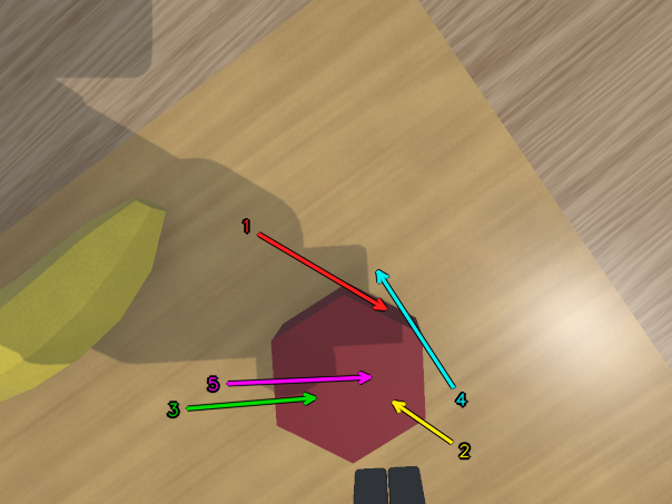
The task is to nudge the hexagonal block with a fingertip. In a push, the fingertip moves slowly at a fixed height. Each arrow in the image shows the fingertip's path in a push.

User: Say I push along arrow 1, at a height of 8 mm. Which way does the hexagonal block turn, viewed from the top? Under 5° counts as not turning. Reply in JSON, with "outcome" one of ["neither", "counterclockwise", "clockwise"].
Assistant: {"outcome": "clockwise"}
